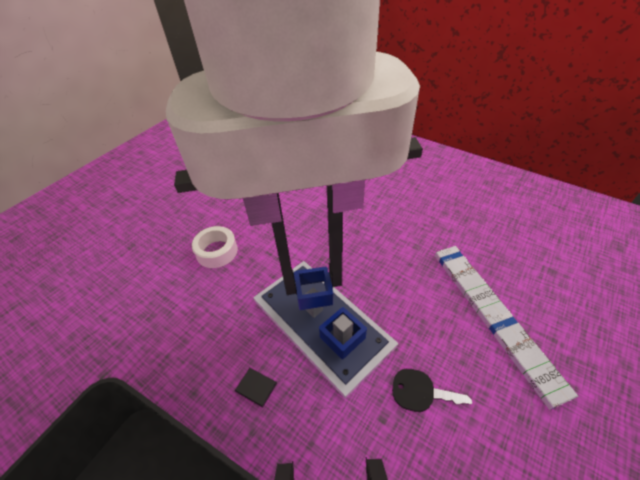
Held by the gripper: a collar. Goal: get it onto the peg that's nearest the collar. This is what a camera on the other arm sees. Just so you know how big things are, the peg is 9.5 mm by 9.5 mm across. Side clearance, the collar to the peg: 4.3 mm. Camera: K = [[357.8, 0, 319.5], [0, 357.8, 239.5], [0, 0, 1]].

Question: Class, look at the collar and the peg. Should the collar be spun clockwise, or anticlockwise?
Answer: anticlockwise
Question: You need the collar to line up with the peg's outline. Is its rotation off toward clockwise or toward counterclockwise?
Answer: It's off toward clockwise.
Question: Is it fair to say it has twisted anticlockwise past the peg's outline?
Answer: No
